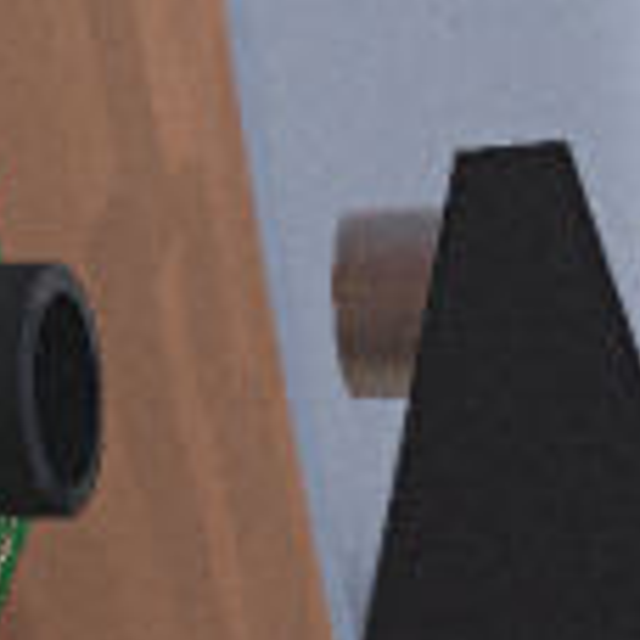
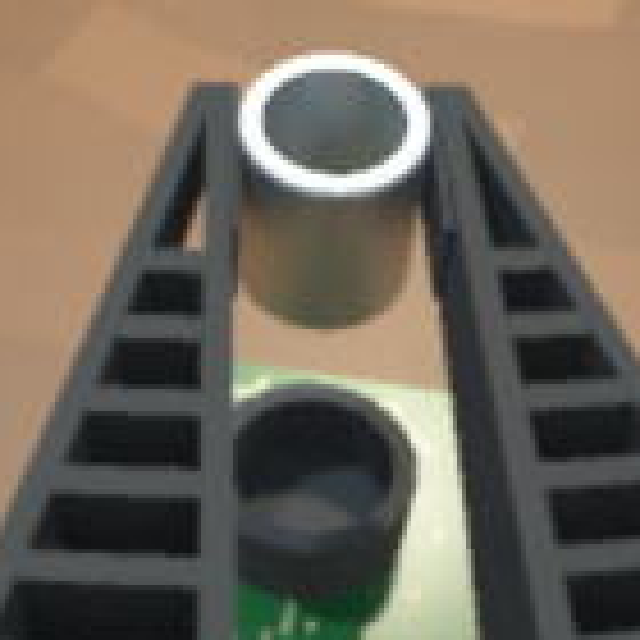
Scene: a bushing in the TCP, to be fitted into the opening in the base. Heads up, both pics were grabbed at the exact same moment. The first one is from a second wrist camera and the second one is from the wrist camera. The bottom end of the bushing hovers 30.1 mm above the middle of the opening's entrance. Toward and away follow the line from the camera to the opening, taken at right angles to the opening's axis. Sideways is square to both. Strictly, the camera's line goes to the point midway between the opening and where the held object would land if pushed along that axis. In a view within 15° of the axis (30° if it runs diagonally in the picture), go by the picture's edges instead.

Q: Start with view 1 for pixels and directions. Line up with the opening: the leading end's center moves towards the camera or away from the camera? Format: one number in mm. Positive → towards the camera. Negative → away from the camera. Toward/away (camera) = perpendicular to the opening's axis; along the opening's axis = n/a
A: 7
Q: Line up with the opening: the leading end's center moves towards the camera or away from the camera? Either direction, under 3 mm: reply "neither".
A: towards
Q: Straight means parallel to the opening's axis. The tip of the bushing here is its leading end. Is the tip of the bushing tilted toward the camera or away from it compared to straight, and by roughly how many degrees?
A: Away from the camera, 3.5°
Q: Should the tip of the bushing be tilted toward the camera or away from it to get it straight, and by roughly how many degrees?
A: Toward the camera, 3.5°
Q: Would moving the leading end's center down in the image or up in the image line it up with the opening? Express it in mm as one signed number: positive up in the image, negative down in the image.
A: -8
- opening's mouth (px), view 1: [67, 390]
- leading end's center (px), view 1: [352, 304]
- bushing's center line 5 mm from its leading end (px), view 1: [397, 302]
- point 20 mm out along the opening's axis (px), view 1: [252, 387]
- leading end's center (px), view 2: [322, 260]
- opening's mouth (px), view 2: [312, 463]
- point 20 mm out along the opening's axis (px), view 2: [323, 380]
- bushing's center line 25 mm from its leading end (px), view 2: [334, 127]
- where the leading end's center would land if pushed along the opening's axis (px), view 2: [306, 396]
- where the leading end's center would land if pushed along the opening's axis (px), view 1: [84, 314]
